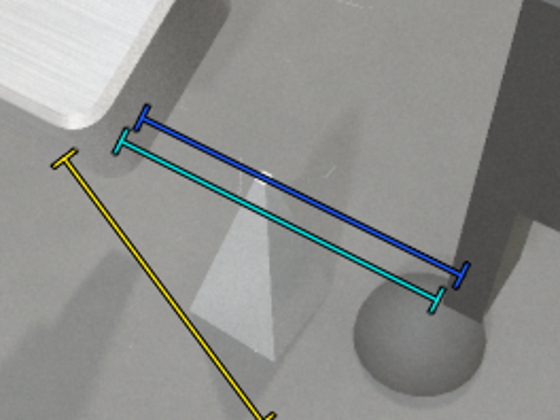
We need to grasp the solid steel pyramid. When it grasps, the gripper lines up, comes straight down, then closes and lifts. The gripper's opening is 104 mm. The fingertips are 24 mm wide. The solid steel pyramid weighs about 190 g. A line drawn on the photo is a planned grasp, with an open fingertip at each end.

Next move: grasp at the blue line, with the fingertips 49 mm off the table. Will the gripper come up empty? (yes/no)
no
